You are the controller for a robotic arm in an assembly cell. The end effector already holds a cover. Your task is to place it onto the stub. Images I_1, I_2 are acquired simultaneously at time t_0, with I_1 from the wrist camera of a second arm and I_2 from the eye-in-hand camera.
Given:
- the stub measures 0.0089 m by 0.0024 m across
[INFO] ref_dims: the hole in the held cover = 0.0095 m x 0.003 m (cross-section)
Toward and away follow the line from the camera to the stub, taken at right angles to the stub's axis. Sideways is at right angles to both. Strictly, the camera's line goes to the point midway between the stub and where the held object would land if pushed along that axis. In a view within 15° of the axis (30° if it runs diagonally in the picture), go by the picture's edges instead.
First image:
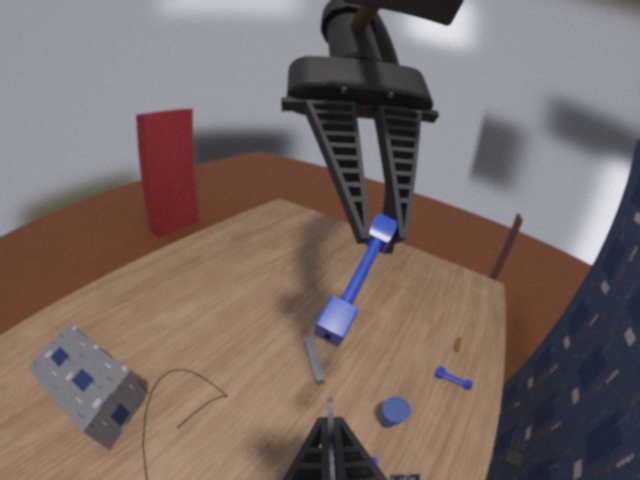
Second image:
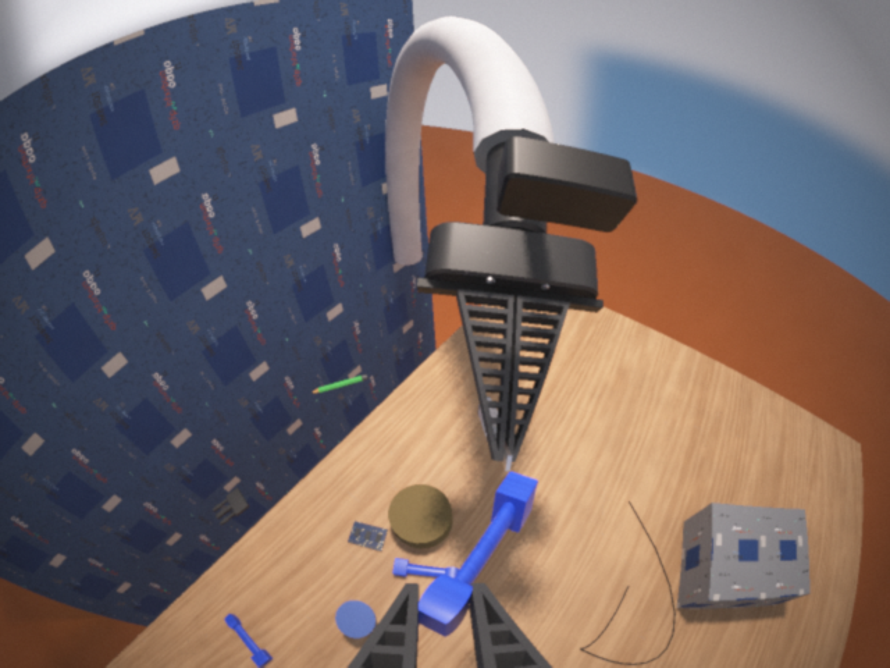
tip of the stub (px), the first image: (330, 399)
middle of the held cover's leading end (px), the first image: (327, 336)
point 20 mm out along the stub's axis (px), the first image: (329, 358)
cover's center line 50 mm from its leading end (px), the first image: (370, 255)
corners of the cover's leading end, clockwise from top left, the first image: (315, 323), (344, 338), (337, 347), (313, 334)
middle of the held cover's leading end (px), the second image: (520, 491)
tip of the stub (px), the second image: (508, 463)
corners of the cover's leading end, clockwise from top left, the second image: (509, 470), (538, 479), (531, 511), (504, 501)
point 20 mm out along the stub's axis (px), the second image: (515, 479)
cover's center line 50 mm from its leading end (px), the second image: (469, 570)
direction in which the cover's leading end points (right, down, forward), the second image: [0.51, -0.27, 0.82]
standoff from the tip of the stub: 30.0 mm
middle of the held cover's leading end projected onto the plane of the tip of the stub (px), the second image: (509, 465)
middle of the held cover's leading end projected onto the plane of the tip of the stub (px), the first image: (328, 399)

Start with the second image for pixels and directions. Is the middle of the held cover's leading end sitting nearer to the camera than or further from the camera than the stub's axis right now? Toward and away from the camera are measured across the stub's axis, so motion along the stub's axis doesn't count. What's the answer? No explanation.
further

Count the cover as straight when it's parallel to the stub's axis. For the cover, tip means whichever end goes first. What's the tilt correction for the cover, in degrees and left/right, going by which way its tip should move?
34° left

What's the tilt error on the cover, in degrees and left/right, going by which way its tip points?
34° right

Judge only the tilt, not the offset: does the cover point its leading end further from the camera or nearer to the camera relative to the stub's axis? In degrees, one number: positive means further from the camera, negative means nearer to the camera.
-1
